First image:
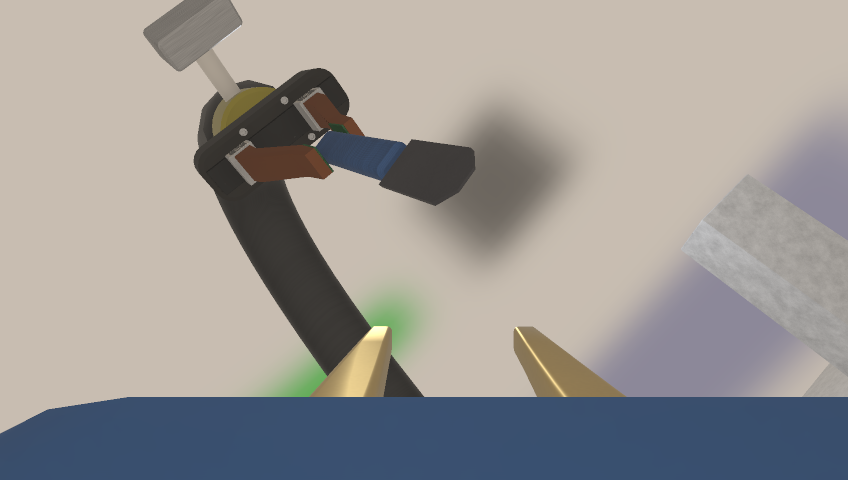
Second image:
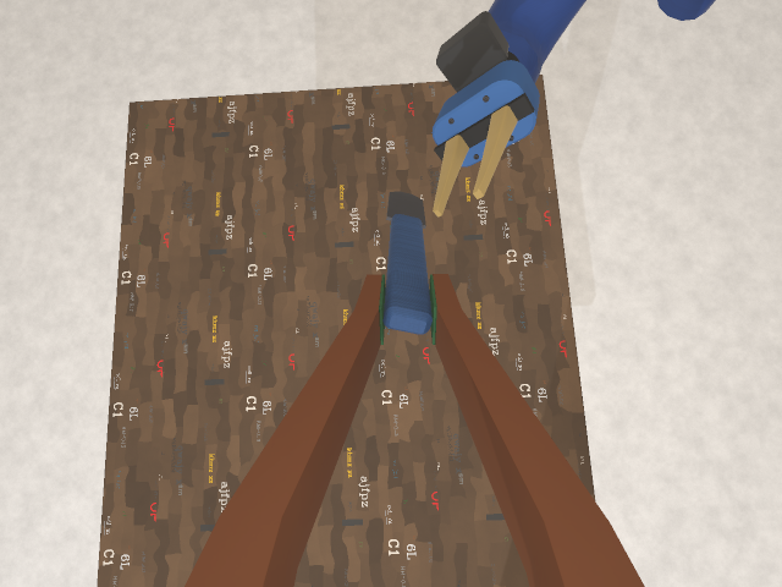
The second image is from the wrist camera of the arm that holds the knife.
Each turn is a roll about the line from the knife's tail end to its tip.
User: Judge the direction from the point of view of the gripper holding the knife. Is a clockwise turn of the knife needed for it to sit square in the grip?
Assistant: no
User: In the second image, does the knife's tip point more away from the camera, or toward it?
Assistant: away
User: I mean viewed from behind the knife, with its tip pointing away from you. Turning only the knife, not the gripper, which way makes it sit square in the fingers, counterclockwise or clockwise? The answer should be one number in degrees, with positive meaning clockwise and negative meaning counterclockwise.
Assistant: -14
